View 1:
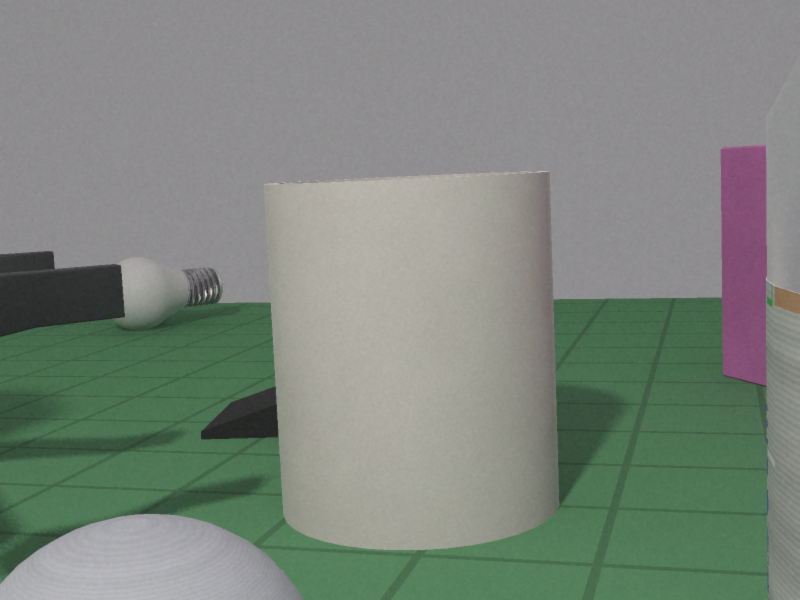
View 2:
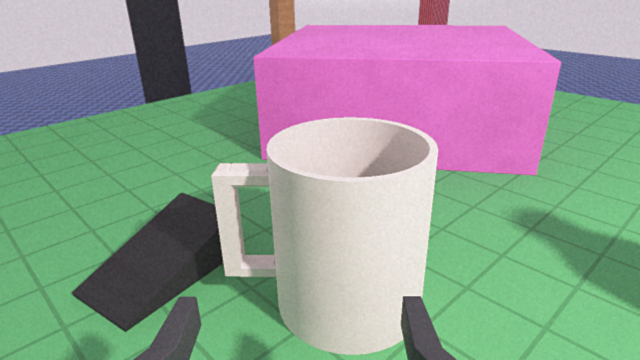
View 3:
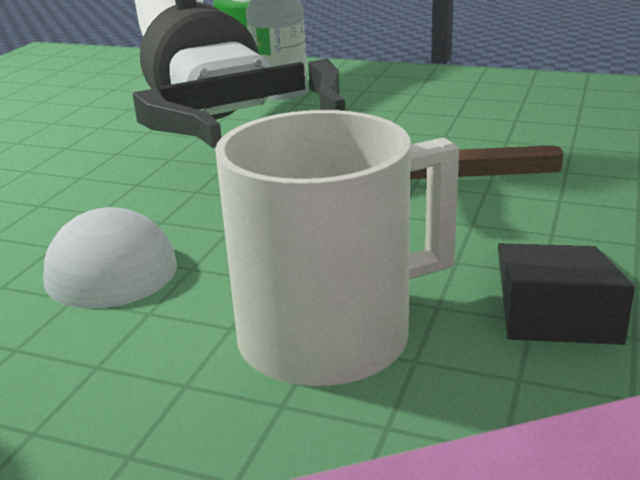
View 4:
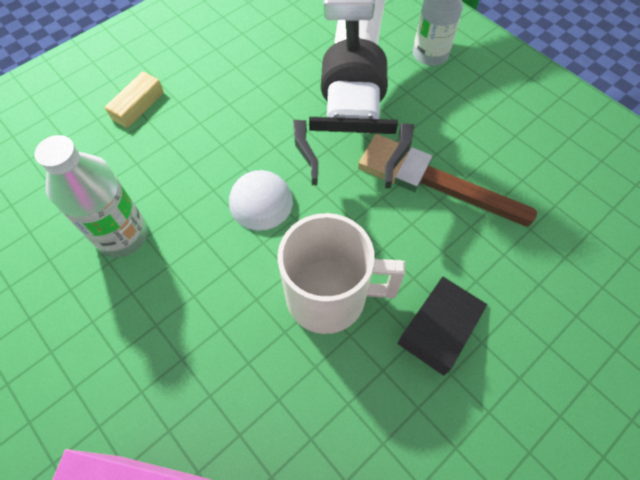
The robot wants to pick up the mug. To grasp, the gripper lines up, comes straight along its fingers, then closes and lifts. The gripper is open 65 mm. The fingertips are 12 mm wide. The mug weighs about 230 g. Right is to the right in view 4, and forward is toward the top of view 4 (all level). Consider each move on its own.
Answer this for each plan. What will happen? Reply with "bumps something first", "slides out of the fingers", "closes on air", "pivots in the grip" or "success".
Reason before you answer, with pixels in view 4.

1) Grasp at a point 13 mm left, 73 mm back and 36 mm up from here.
Open fingertips: (301, 232) and (380, 235)
Their height above the table: 108 mm
Way in: clear.
Between the pads: nothing. They close 7 mm to the side of it.
Answer: closes on air

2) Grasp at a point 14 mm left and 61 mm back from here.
Open fingertips: (302, 238) and (374, 242)
Their height above the table: 72 mm
Way in: a finger hits the mug at (302, 235).
Answer: bumps something first
